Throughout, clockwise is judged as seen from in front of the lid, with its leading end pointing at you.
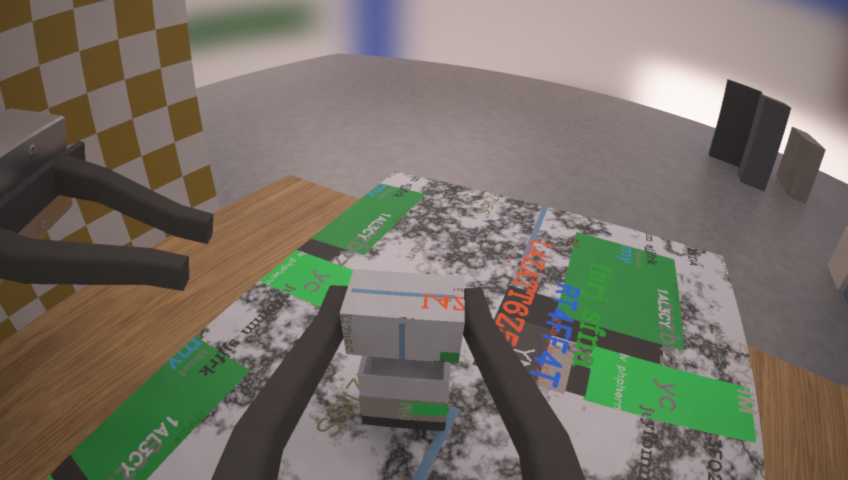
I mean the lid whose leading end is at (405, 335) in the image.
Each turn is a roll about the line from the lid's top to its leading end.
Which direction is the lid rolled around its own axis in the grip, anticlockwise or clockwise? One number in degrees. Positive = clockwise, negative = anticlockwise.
-4.1
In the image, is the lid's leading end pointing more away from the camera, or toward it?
Away
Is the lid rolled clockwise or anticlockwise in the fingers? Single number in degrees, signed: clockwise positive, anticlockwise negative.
-4.1
